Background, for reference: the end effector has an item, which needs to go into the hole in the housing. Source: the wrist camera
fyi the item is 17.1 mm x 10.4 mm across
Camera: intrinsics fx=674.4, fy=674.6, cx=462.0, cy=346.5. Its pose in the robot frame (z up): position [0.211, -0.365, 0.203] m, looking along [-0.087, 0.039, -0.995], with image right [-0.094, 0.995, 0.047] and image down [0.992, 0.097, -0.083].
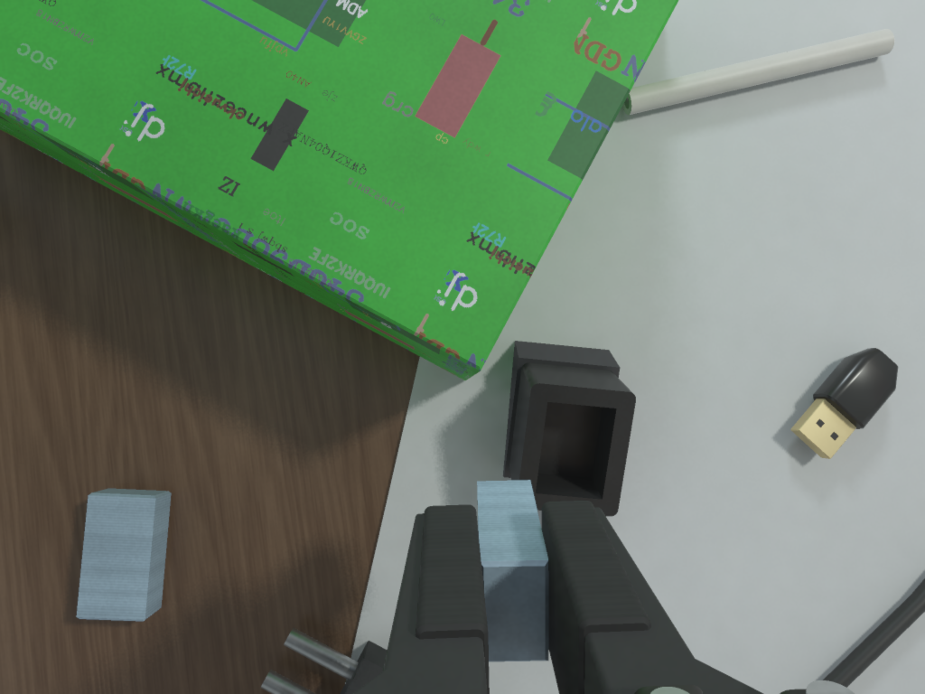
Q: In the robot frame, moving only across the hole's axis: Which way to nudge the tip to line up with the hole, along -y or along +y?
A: +y
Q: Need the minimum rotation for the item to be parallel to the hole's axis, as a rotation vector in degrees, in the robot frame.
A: [-2, 0, 0]
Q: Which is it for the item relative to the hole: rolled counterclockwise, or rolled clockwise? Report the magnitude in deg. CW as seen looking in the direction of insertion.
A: Counterclockwise, 7°
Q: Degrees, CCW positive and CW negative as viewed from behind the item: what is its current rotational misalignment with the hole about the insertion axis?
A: 7°
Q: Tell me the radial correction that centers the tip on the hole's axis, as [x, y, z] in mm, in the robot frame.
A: [-4.8, 19.1, 1.4]
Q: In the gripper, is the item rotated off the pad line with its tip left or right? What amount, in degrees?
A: Right, 2°
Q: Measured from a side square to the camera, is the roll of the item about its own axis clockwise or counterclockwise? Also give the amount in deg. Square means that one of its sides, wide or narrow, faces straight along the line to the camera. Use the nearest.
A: Clockwise, 5°
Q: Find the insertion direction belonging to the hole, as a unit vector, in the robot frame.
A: [-0.29, 0.00, -0.96]
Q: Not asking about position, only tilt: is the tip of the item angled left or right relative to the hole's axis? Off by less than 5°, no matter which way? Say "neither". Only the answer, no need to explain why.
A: neither
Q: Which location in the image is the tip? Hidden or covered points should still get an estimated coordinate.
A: (504, 519)
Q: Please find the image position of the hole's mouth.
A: (575, 451)
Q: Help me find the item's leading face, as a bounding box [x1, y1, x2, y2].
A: [480, 481, 527, 557]
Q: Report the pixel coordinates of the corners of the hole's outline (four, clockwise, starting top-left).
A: (547, 401), (616, 408), (602, 499), (535, 493)
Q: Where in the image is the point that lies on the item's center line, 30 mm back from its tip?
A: (514, 607)
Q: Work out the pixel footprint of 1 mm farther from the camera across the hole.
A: 3.9
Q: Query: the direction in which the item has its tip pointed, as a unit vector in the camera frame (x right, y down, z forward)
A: [0.01, -0.20, 0.98]
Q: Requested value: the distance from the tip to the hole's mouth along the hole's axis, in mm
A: 29.7 mm
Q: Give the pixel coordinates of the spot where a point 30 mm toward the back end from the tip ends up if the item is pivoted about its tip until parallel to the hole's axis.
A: (519, 608)
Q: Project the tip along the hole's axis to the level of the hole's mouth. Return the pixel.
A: (494, 463)
